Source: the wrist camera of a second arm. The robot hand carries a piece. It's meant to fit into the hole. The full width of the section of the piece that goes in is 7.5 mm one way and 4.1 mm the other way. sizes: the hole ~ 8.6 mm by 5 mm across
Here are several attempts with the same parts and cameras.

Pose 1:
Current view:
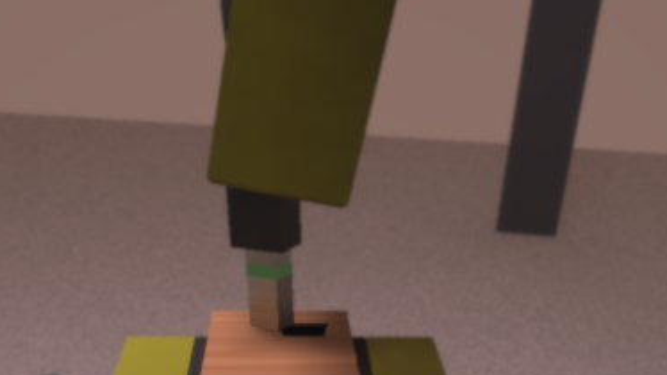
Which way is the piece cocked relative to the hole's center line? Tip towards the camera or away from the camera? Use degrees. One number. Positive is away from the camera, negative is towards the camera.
-3.2
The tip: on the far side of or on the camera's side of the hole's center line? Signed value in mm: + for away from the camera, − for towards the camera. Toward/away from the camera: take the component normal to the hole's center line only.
0
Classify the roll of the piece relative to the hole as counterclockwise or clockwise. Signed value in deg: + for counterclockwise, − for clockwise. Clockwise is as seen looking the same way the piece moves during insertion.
-30.2
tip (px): (270, 324)
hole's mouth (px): (303, 329)

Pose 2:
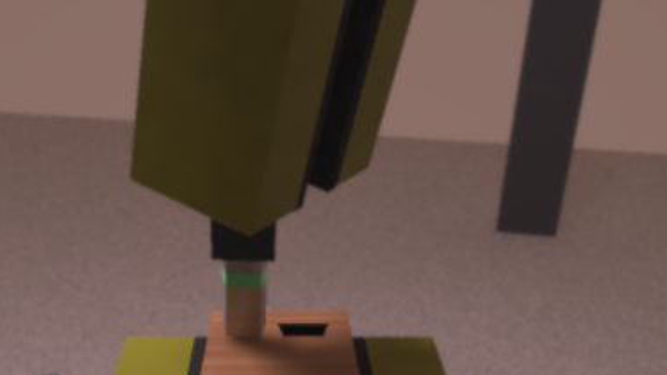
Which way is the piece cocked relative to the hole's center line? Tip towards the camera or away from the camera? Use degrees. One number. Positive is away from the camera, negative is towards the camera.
3.1
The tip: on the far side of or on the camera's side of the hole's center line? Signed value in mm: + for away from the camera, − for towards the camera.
-3
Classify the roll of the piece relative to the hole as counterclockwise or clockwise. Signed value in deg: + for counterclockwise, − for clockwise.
-0.8
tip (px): (243, 331)
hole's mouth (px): (303, 329)

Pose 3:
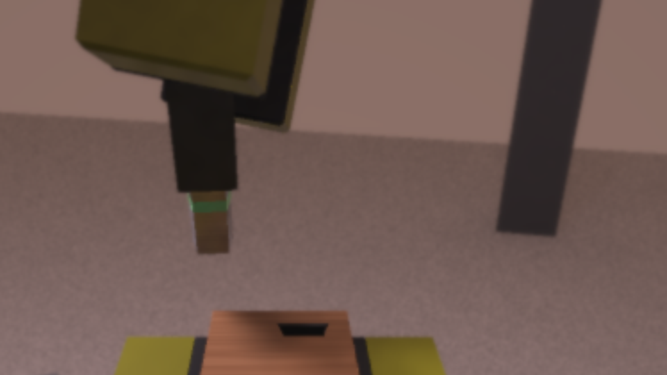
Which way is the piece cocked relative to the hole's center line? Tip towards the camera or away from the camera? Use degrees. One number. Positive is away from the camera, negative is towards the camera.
20.0
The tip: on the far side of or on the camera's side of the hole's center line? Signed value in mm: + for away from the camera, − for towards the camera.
12
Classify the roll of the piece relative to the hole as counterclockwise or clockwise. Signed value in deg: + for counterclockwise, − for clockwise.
4.0
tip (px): (213, 247)
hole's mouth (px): (303, 329)

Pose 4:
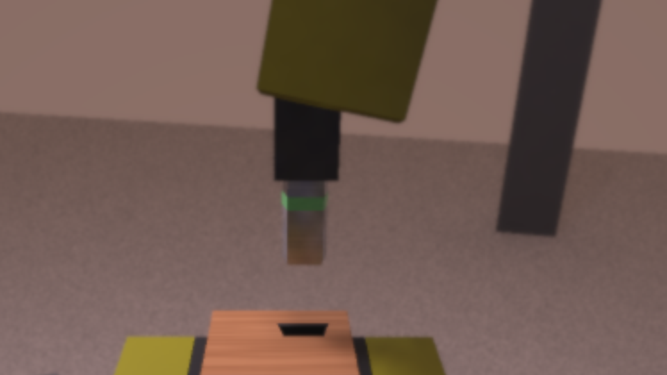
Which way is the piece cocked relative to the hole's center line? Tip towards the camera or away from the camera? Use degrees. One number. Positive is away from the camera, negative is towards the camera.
0.0
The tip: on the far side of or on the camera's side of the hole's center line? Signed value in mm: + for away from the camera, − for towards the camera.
0
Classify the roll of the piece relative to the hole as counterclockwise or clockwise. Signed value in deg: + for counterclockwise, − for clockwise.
0.0
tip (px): (304, 261)
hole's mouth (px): (303, 329)

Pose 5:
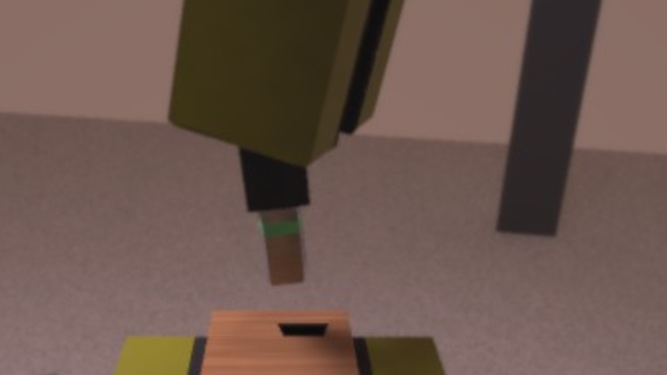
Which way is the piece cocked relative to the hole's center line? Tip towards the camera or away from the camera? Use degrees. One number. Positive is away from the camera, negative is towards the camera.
7.1
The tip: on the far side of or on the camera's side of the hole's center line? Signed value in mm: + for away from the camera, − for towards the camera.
2
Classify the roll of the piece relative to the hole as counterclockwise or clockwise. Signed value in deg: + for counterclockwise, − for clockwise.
2.1
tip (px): (287, 279)
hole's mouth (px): (303, 329)

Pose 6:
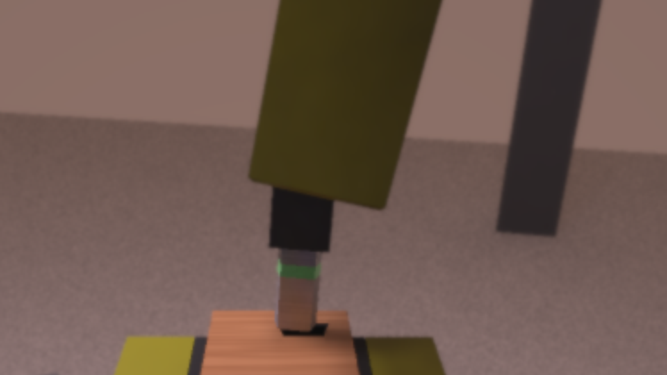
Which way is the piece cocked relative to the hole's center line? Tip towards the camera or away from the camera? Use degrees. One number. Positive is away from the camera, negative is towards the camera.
-6.8
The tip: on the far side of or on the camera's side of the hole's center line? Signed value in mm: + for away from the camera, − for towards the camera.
0
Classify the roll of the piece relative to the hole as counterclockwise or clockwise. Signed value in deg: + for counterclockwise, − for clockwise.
-5.4
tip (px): (294, 326)
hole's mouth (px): (303, 329)
